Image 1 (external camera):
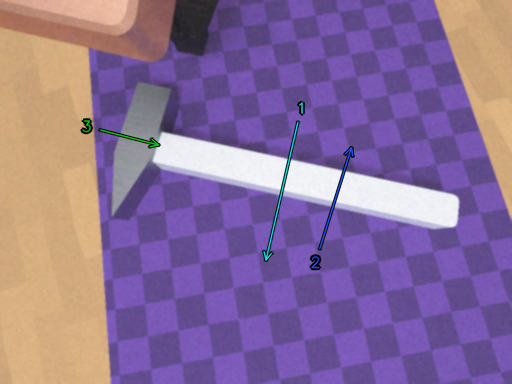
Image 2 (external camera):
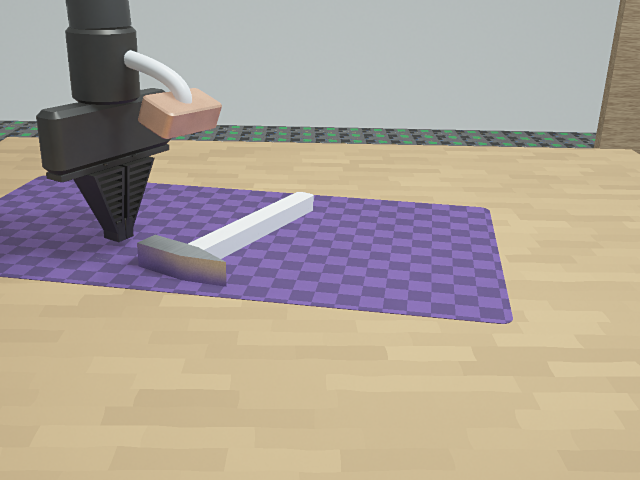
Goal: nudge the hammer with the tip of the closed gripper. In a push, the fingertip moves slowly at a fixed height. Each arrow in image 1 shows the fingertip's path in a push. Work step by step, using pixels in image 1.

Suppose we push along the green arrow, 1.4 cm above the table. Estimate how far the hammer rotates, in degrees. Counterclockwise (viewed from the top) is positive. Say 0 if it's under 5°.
Center of mass: [164, 146]
Path: [99, 129] to [158, 144]
Looking along the push, its line passes 0.1 cm right of the center of mass.
That leaves almost no lever to turn it.
Answer: 0
